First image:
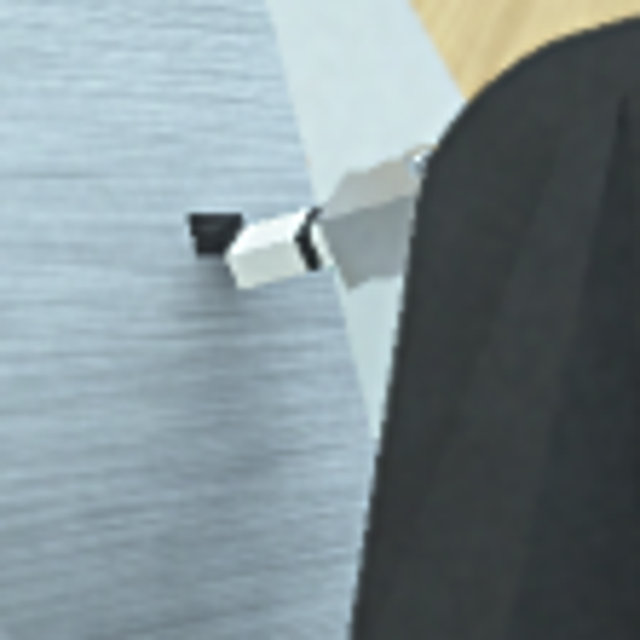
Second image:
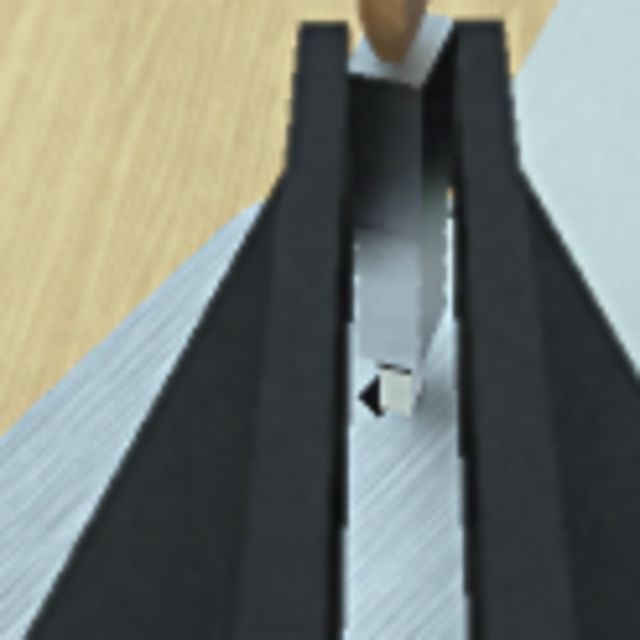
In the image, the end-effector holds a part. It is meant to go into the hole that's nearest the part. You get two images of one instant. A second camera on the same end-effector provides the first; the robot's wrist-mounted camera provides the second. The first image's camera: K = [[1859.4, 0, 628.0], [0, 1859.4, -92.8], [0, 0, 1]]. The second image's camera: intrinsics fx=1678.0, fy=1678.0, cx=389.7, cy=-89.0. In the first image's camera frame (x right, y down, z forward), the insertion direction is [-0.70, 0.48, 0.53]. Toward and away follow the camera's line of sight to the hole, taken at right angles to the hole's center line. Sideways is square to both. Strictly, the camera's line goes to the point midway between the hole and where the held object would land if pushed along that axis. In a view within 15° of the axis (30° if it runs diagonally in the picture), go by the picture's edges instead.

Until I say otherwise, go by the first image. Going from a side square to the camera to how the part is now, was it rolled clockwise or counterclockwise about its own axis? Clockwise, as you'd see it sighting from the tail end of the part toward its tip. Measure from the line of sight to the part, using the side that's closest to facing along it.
counterclockwise

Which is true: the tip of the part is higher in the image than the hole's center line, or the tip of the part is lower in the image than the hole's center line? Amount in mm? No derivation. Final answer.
lower, 2.2 mm

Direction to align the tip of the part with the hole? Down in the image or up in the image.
up

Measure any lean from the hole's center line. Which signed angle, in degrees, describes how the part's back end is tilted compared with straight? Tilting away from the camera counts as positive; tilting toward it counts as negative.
+21°

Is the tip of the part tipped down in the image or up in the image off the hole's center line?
up

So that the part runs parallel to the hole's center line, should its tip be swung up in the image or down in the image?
down

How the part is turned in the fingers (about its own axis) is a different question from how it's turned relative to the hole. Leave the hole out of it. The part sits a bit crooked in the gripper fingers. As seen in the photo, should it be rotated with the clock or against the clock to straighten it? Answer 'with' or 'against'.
against

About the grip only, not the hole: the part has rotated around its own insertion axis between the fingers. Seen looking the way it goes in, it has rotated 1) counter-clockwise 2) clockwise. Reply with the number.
2

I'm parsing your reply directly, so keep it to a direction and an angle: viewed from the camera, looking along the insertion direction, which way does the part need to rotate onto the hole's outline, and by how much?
clockwise 36°
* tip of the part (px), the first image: [241, 258]
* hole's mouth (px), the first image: [219, 233]
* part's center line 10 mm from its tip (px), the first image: [377, 221]
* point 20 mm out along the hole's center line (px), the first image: [408, 108]
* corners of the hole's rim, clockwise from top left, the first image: [186, 211], [242, 211], [251, 255], [195, 256]
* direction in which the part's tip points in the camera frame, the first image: [-0.94, 0.29, 0.20]
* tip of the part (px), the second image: [402, 393]
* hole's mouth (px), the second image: [388, 387]
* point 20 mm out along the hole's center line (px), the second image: [275, 263]
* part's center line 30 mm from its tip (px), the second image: [400, 112]
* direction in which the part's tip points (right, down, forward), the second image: [0.01, 0.82, 0.57]
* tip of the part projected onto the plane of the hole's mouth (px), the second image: [407, 399]
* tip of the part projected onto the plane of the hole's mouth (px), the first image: [232, 264]

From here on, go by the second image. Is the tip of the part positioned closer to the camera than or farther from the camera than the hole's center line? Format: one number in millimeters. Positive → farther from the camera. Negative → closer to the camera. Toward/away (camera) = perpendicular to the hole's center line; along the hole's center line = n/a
-2.2

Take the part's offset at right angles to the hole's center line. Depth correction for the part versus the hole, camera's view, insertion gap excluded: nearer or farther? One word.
farther
